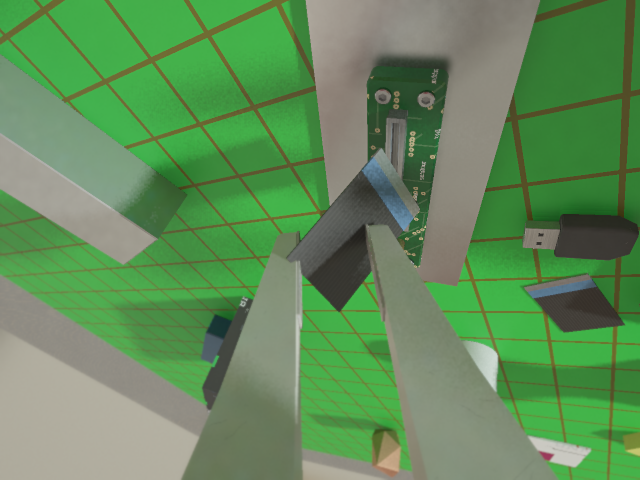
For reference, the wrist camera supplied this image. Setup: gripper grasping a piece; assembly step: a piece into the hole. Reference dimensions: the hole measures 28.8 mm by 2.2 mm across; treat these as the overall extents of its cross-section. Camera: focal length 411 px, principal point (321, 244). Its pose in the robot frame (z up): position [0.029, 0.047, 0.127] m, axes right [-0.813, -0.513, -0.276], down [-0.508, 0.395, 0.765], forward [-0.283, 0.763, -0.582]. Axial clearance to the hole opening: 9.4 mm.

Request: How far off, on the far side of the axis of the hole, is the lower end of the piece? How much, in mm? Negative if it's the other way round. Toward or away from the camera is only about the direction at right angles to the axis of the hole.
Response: 0

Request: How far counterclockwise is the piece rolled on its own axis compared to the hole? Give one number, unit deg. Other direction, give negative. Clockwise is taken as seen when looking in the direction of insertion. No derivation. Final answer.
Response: 31

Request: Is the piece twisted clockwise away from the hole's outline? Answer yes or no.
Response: No

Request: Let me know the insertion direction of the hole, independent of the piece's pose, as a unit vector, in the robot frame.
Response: [0.00, 0.00, -1.00]

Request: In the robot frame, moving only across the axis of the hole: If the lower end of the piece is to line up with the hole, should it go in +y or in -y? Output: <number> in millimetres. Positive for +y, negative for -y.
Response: 2

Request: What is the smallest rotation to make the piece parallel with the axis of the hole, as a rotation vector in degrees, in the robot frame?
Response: [25, -12, 0]

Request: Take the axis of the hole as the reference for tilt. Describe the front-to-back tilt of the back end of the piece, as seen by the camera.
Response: Leaning away from the camera

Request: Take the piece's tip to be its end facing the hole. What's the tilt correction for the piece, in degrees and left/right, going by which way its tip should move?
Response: 23° left
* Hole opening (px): (393, 159)
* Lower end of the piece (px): (400, 180)
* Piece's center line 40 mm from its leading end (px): (324, 273)
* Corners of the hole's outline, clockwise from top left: (392, 123), (399, 124), (395, 190), (389, 190)
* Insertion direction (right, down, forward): [0.28, -0.77, 0.58]
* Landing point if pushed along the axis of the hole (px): (405, 161)
